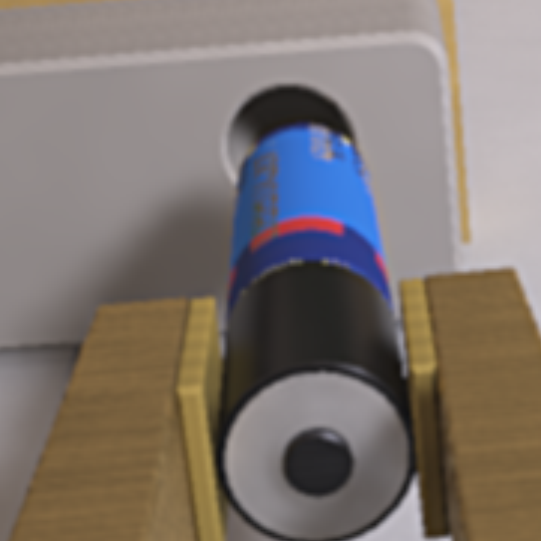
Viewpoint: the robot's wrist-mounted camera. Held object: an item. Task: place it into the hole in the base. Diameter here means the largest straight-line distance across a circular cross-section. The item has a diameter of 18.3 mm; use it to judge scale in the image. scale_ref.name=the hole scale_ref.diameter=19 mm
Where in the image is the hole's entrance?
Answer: (288, 147)
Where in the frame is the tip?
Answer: (303, 187)
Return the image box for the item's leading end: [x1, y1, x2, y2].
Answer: [236, 123, 369, 249]
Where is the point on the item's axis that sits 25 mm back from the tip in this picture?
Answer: (307, 265)
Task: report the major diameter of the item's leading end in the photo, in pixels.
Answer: 133
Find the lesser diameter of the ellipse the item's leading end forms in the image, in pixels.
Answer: 125
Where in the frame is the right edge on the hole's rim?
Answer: (351, 154)
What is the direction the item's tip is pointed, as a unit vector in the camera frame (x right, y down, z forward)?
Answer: [-0.06, -0.18, 0.98]
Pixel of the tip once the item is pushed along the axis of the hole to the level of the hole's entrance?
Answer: (308, 134)
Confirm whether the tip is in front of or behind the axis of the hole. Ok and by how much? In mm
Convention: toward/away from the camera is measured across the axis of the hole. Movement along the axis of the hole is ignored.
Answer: 2 mm in front
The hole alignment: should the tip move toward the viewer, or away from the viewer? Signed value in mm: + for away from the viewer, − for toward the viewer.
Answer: 2
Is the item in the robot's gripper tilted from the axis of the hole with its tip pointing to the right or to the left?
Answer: left
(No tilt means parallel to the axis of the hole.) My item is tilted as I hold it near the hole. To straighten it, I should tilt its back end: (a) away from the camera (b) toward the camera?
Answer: a
